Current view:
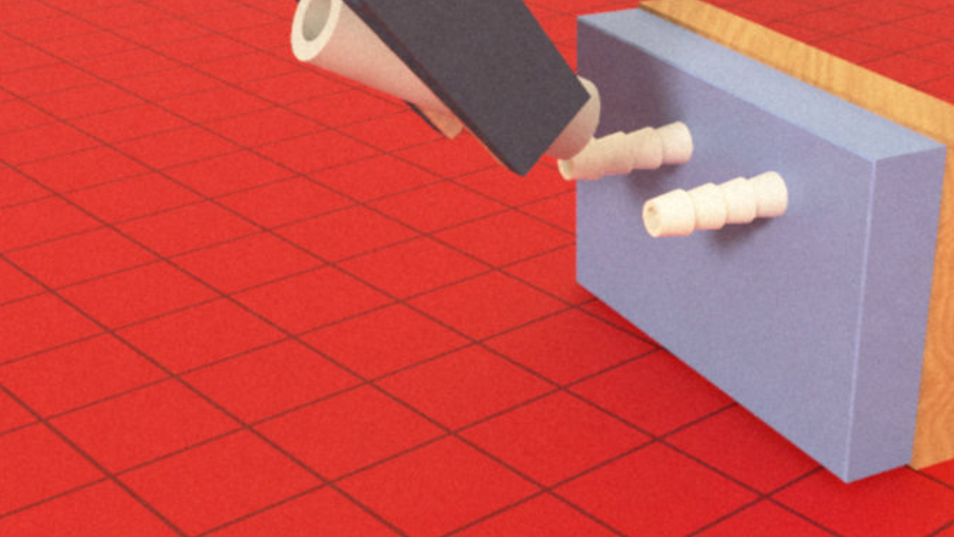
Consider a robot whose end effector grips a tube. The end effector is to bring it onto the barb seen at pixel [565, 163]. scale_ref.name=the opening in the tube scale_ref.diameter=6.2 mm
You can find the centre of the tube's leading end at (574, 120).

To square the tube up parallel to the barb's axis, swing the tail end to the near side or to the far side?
far side

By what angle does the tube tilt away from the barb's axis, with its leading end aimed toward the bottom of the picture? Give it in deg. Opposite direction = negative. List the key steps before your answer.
Leading end at (574, 120)
30 mm back along its center line: (375, 39)
If it were straight, that would be at (352, 156)
The difference has a component of 110.4 px toward the top of the picture
At about 8.69 px/mm, that's 110.4 / 8.69 = 12.7 mm
Its tail end leans asin(12.7 / 30) = 25° that way, so its leading end points toward the bottom of the picture
=> 25

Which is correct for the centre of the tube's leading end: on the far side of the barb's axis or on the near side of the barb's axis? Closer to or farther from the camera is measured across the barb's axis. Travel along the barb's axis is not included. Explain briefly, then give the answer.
Leading end at (574, 120), barb at (565, 163)
Gap along the axis ≈ 2.6 mm
Pushed straight on, it lands at (592, 117)
Its miss has a component of 33.9 px to the near side
Scale that way ≈ 3.47 px/mm
Offset = 33.9 / 3.47 = 9.8 mm
=> near side
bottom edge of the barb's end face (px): (568, 179)
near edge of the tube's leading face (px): (600, 119)
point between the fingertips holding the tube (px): (510, 114)
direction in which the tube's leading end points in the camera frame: [0.73, 0.21, 0.65]
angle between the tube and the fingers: 22 deg
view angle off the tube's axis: 55 deg
